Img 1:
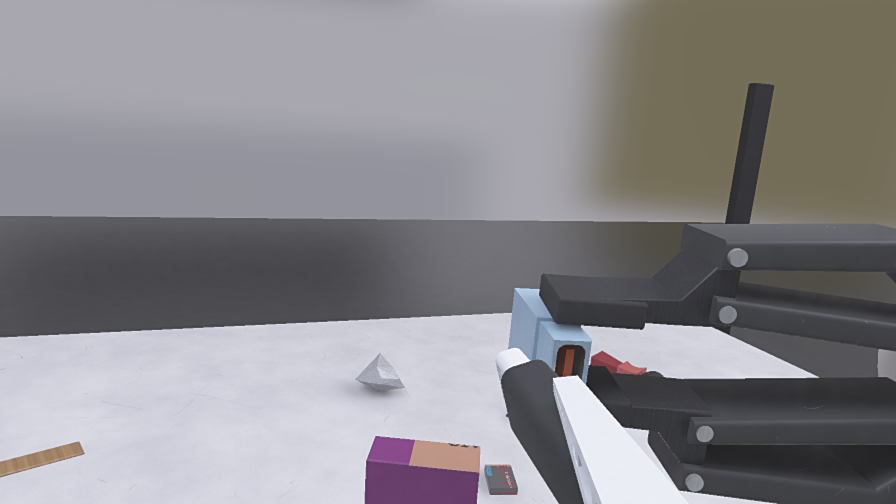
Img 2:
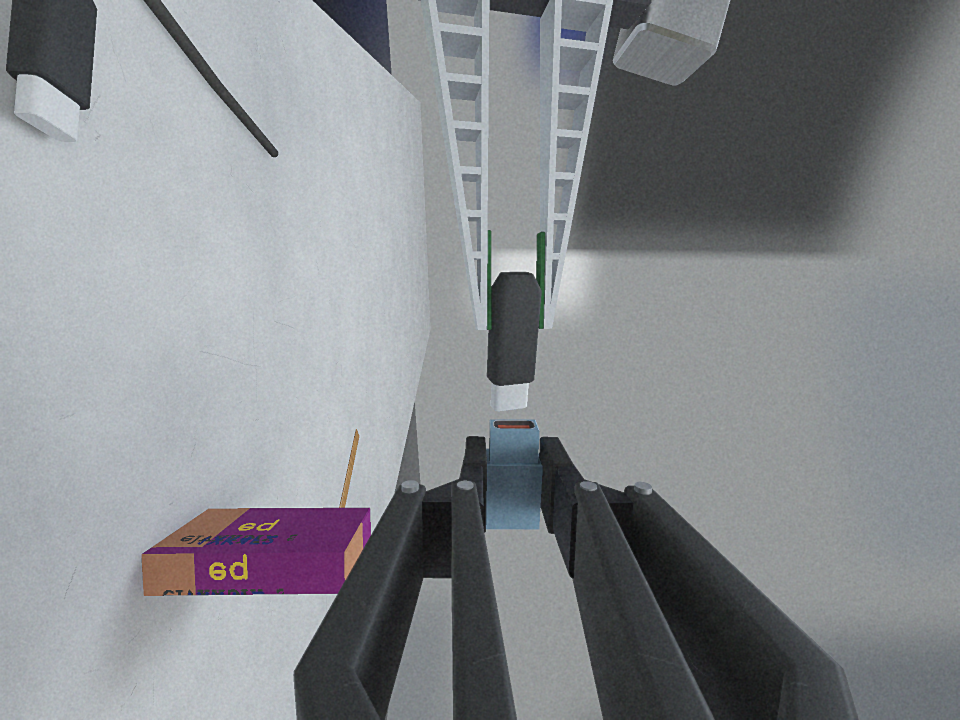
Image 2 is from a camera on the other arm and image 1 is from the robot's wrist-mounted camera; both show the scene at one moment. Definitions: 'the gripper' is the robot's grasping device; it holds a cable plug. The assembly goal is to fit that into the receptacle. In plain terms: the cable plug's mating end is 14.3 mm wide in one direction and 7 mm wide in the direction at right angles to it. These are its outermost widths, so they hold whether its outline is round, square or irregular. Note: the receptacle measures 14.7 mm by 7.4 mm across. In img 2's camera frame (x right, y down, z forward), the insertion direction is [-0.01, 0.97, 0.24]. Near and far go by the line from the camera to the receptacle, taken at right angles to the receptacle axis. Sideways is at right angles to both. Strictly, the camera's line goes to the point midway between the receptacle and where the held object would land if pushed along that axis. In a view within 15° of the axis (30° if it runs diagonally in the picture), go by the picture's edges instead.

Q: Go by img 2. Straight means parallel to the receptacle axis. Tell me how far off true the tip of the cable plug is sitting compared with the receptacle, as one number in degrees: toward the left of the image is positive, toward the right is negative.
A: 2°

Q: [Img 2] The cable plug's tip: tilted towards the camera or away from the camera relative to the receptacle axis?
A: away

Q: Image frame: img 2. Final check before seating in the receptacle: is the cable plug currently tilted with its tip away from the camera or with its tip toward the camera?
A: It is tilted with its tip 6° away from the camera.

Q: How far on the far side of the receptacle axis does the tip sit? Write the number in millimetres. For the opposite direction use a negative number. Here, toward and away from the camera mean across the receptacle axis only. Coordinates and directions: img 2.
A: 14.7

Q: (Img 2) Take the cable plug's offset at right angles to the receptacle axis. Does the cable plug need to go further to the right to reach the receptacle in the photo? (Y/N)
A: Y

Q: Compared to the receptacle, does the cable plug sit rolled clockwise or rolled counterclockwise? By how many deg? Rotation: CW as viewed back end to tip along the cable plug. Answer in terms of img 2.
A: 17° counterclockwise

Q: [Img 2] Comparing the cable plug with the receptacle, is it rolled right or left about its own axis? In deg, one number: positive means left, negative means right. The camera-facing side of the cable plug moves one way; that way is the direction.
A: -17

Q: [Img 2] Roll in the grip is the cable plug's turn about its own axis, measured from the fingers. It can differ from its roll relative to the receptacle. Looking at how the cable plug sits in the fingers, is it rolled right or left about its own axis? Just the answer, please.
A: right

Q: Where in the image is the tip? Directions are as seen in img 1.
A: [512, 375]

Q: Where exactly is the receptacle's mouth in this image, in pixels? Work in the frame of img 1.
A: [568, 371]

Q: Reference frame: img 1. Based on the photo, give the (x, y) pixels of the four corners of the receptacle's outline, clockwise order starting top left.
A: [558, 344], [586, 345], [579, 398], [551, 398]

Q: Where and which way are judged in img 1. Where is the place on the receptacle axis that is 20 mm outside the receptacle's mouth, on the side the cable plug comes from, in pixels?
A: [595, 409]

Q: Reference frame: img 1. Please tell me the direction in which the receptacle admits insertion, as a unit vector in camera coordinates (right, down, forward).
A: [-0.10, -0.22, 0.97]

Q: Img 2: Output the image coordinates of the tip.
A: [508, 406]

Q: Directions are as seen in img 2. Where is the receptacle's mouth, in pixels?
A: [513, 424]

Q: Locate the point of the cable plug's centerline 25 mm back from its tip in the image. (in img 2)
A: [512, 347]

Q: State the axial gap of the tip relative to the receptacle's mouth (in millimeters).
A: 1.6

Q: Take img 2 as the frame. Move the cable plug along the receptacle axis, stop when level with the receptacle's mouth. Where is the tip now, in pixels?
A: [508, 409]

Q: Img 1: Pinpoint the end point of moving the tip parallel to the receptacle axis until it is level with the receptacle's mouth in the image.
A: [511, 372]

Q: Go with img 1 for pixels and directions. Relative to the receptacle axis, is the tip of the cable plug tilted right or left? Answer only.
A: left
